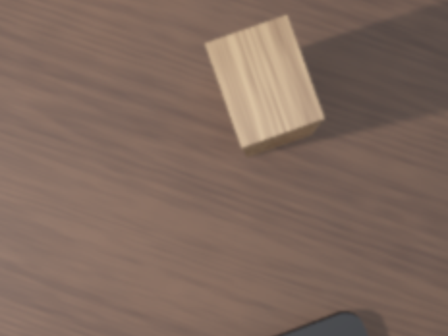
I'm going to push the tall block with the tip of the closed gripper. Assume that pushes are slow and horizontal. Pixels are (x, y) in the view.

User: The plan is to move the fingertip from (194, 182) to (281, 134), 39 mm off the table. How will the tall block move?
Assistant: It slides, and turns counterclockwise by about 30° (seen from above).
